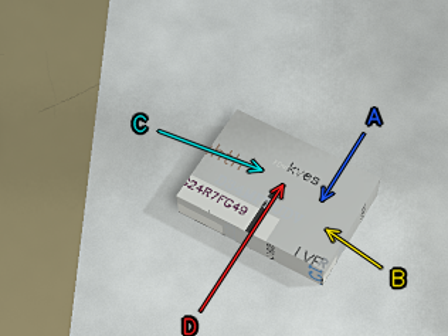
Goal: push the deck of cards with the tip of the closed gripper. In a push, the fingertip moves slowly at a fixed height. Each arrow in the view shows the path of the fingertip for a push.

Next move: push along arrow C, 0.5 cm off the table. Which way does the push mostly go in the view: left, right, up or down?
right

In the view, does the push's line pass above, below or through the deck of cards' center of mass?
Above it

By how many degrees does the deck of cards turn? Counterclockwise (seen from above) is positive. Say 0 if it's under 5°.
-17
